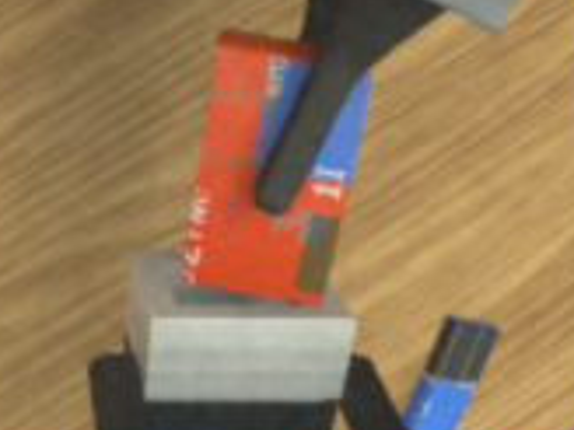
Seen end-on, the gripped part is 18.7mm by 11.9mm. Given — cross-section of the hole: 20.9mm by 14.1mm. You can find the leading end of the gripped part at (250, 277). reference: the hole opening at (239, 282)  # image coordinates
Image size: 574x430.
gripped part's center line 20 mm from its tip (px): (278, 136)
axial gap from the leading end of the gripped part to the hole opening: 0.4 cm
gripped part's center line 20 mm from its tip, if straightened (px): (267, 135)
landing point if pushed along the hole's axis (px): (246, 304)
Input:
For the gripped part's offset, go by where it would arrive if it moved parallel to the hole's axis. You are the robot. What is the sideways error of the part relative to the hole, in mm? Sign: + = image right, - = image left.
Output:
+1 mm
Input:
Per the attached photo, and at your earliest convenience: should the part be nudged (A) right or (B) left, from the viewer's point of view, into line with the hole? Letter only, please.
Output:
B
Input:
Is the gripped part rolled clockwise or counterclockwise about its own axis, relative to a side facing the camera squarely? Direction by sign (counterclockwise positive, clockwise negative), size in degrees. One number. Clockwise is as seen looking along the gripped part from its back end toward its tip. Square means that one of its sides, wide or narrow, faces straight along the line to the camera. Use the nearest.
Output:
5
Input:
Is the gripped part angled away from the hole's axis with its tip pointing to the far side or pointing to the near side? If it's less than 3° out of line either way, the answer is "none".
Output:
none
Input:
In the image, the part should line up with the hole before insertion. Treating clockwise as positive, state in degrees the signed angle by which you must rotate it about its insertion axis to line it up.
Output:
-14°
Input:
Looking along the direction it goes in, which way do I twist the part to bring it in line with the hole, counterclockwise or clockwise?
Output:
Twist it 14° counterclockwise.
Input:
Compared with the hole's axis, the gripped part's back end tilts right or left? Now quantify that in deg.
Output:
right, 4°
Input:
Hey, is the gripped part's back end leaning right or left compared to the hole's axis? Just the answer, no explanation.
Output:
right
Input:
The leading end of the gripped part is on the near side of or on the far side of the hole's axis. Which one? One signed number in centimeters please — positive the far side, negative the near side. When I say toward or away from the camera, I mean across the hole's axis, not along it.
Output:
-0.7
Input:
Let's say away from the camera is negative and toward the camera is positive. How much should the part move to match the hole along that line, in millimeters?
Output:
-7 mm
